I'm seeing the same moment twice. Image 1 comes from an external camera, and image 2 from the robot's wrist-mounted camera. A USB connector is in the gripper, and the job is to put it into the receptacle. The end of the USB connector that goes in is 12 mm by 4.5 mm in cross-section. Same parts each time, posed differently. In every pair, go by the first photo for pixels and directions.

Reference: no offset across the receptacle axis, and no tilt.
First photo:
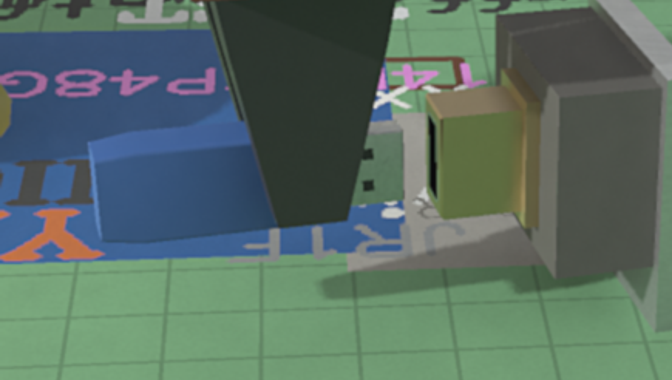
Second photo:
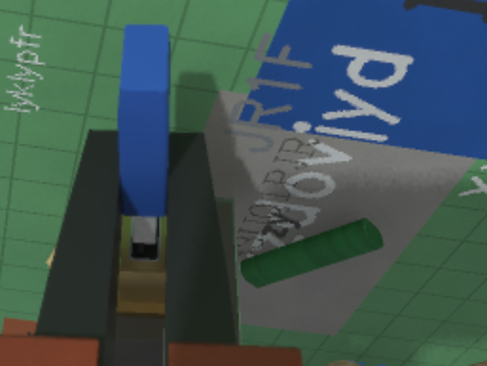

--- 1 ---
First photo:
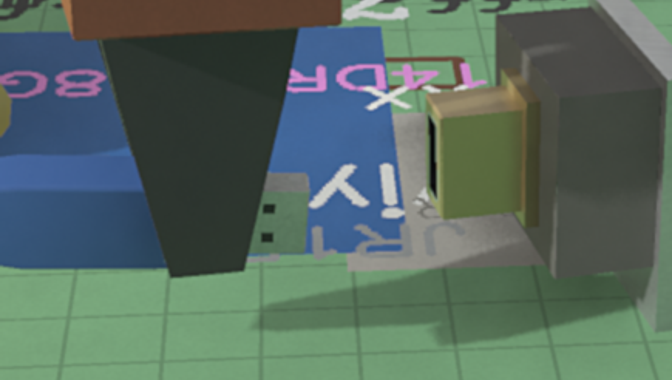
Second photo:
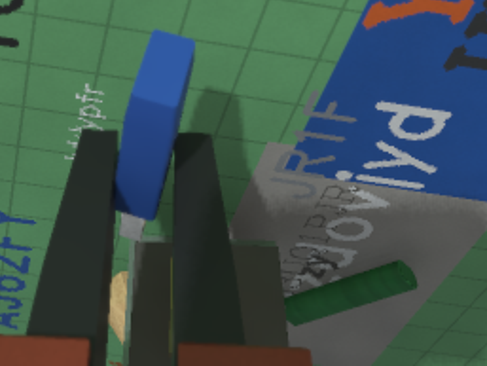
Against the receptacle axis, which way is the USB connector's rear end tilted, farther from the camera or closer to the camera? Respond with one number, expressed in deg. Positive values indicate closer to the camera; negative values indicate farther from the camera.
-3
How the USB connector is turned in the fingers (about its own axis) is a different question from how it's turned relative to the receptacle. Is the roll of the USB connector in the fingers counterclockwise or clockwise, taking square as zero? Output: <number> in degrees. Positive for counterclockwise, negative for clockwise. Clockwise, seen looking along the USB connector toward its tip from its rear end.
-13
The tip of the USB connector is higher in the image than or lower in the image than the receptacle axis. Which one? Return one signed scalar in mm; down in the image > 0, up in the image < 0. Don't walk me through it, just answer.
6.5
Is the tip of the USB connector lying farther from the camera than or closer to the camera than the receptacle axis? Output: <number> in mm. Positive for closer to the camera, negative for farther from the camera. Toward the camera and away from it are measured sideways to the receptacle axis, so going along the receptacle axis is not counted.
12.5
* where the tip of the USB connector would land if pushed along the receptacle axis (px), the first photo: (456, 197)
